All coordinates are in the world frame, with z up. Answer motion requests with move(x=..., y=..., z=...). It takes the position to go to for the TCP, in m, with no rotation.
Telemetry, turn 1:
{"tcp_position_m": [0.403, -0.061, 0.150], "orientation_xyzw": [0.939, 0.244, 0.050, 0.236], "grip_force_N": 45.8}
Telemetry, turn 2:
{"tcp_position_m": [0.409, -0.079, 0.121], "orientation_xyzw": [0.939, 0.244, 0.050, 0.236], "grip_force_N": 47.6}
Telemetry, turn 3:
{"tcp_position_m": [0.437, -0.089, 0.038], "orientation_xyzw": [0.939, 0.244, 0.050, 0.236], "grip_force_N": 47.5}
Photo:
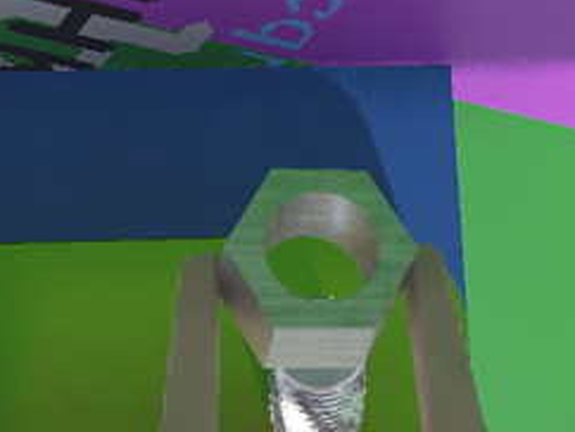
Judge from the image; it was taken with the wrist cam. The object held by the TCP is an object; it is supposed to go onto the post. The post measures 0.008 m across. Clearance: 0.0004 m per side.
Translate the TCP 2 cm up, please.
move(x=0.437, y=-0.089, z=0.058)
